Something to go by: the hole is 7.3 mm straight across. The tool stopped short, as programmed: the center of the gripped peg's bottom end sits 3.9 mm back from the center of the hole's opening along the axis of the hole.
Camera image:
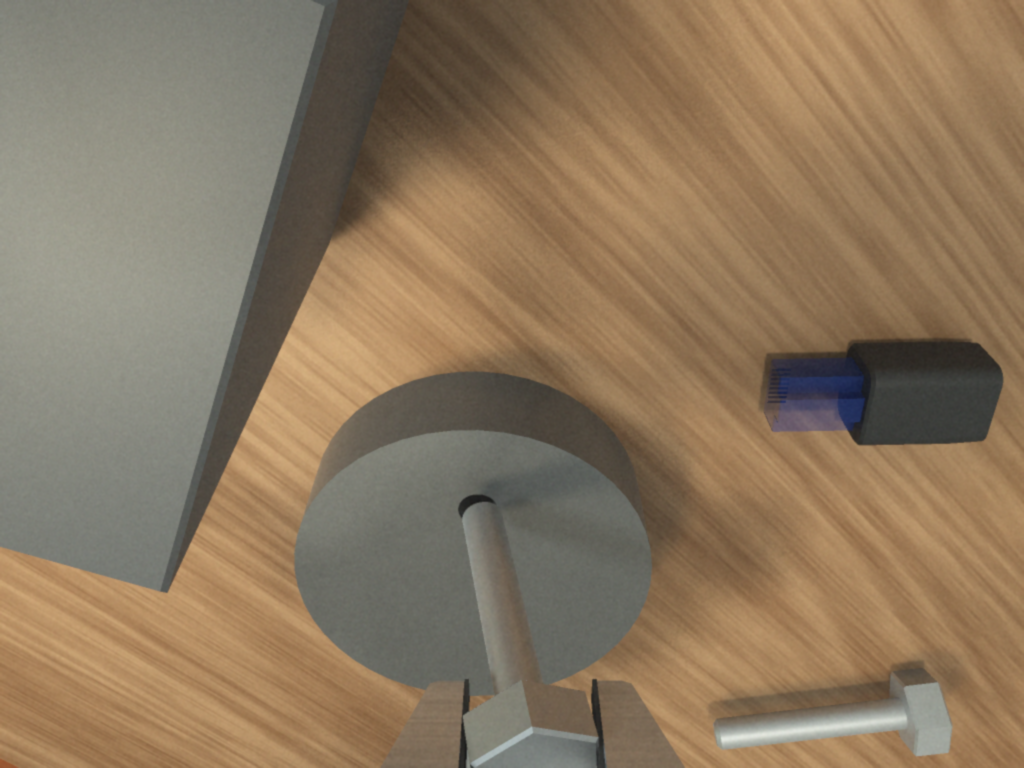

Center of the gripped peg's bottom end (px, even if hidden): [481, 514]
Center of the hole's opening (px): [478, 510]
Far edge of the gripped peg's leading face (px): [480, 525]
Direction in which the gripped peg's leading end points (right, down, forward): [-0.17, -0.53, 0.83]
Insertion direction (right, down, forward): [0.00, -0.53, 0.85]
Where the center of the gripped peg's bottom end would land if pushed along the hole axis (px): [482, 499]
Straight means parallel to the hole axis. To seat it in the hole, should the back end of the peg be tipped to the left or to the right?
left
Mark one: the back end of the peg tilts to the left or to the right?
right
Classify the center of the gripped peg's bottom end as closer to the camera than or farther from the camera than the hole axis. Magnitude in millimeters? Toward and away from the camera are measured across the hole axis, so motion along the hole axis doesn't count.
2 mm closer
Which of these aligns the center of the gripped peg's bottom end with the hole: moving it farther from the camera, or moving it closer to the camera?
Farther
